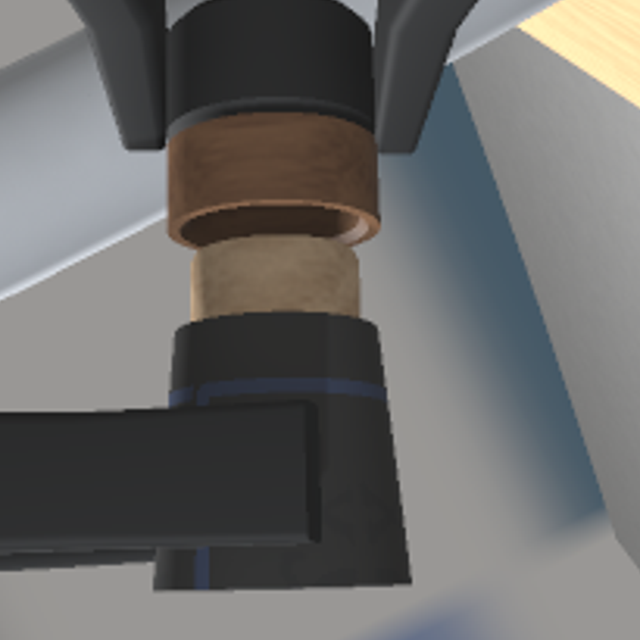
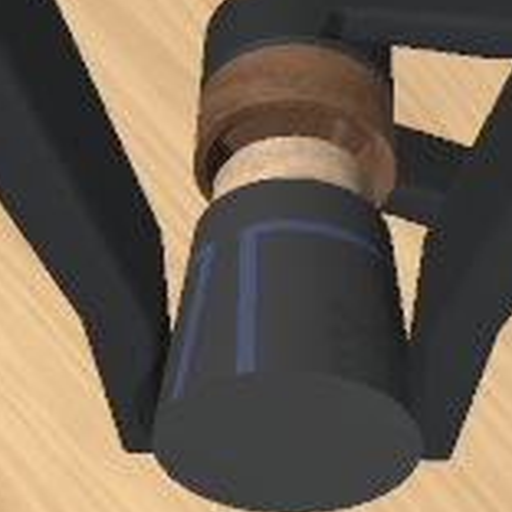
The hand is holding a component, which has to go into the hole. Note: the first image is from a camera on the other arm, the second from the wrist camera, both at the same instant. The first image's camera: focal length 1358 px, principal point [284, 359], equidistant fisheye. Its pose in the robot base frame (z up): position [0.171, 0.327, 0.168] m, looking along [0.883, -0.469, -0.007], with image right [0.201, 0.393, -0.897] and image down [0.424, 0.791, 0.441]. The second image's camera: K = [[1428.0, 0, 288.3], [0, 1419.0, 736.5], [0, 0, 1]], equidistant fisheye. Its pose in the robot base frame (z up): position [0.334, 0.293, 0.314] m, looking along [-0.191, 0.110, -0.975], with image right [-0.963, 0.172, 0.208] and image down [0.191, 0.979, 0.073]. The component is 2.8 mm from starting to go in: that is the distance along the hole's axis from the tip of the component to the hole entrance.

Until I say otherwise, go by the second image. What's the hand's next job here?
It's lined up and straight, so guide it straight in.
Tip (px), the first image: [274, 256]
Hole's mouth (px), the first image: [273, 230]
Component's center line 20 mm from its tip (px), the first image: [278, 443]
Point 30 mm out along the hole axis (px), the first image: [280, 513]
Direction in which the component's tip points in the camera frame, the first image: [-0.02, -0.98, 0.18]
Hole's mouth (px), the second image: [294, 171]
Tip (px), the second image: [294, 188]
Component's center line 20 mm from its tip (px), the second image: [290, 327]
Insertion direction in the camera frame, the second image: [0.02, -0.93, 0.36]
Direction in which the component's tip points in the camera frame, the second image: [0.02, -0.93, 0.36]
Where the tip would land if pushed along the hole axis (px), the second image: [294, 171]
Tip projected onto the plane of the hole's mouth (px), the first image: [273, 230]
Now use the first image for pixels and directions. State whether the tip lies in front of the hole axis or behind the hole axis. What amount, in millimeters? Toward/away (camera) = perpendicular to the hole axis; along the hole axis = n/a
0 mm
